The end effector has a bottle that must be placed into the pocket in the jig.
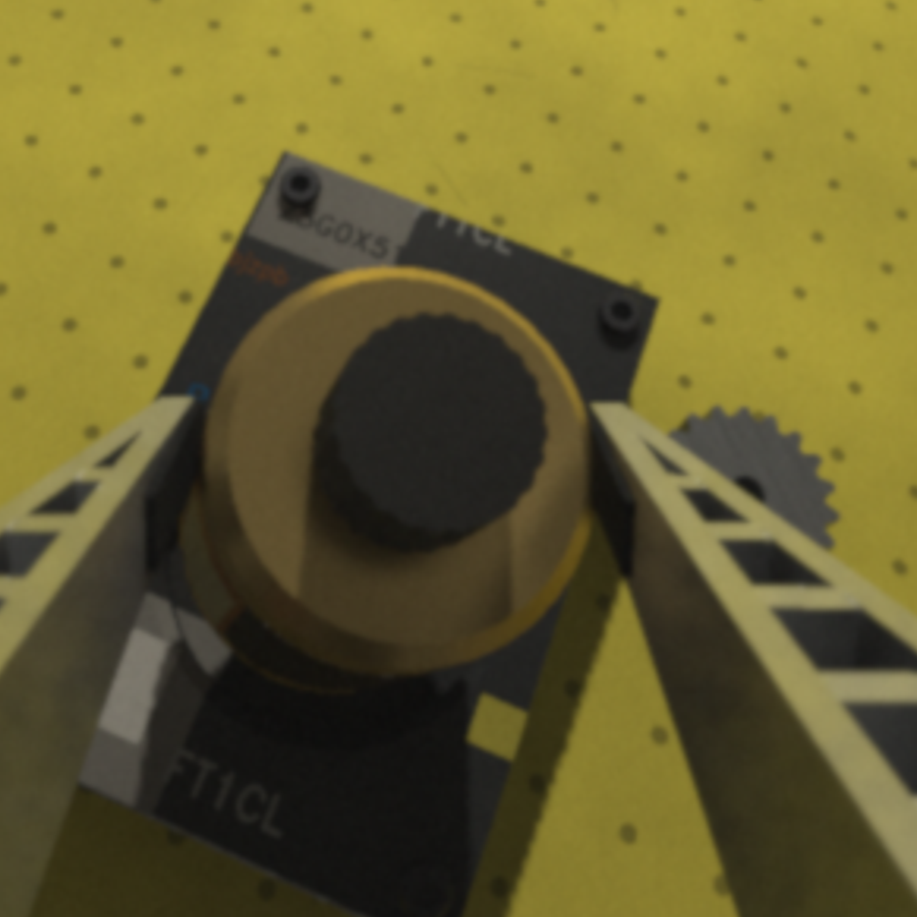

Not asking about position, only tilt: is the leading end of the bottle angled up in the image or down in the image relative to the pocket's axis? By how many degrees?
Down, 1°
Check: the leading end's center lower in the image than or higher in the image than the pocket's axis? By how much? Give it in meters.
0.000 m
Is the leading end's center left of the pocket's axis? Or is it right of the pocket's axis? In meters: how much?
Left, 0.001 m
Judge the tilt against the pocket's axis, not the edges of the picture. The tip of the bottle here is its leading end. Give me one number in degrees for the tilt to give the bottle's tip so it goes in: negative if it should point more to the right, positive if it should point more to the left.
-9°
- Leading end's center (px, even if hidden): (332, 528)
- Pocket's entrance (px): (338, 540)
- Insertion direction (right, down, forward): [-0.06, 0.44, 0.90]
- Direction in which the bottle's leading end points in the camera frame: [-0.22, 0.44, 0.87]
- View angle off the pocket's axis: 9°
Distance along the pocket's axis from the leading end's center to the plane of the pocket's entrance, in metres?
Hard to tell when looking along the axis: probably 0.005 to 0.023 m. A look from the side would help.
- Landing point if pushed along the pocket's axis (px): (332, 539)
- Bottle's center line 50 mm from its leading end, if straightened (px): (336, 441)
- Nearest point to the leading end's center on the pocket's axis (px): (339, 530)
